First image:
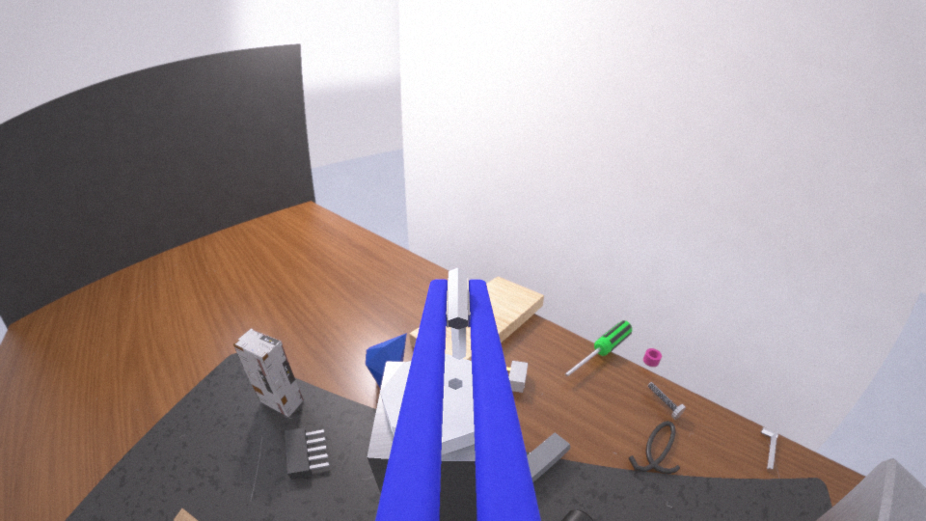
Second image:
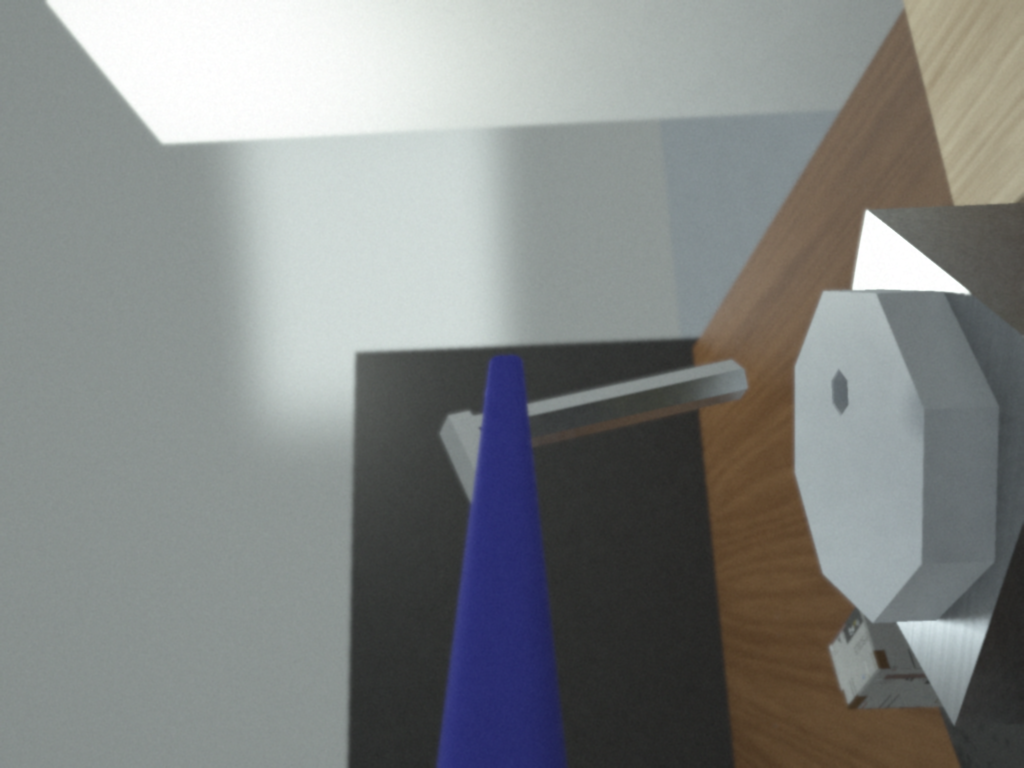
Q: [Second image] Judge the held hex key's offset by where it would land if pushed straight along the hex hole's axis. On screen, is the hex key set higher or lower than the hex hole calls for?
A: higher
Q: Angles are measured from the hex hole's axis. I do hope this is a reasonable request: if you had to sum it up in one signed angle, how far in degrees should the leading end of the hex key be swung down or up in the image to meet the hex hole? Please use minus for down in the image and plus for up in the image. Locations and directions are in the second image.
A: -10°
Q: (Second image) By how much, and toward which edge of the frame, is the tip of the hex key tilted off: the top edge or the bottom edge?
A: 10° toward the top edge
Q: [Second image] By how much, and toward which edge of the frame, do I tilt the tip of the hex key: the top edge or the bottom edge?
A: 10° toward the bottom edge
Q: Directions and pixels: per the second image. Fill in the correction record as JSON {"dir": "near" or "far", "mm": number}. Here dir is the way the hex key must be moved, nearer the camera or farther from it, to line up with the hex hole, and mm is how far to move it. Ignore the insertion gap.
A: {"dir": "near", "mm": 1.5}
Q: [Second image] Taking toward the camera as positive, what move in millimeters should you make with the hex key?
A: 1.5 mm
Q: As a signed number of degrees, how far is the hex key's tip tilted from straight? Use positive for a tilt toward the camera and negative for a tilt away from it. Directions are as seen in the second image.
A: -15°
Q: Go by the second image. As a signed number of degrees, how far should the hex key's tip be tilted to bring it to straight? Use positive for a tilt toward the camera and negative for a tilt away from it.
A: +15°
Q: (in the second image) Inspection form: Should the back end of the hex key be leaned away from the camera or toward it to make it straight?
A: The back end should be leaned 15° away from the camera.
